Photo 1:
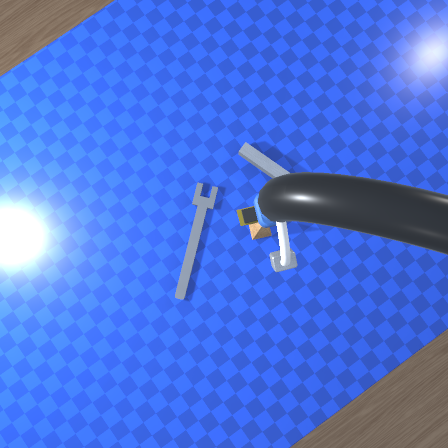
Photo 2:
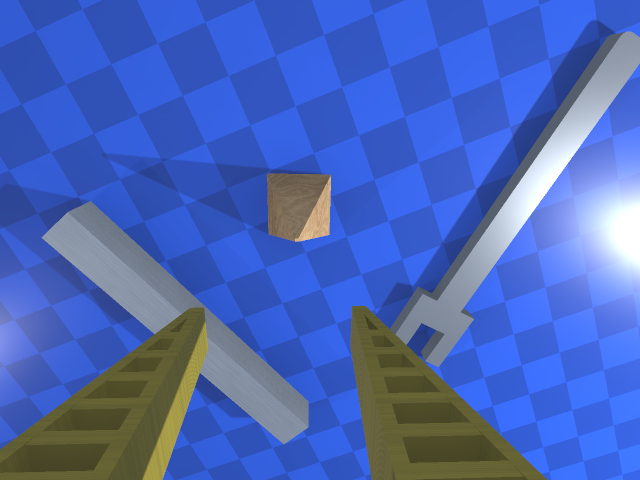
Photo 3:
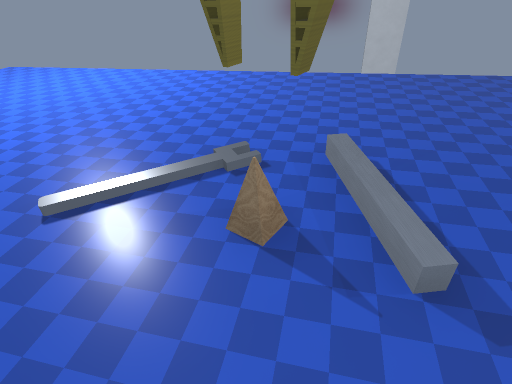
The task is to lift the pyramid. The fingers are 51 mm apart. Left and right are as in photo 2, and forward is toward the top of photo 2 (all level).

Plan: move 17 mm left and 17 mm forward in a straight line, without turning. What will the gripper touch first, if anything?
Nothing
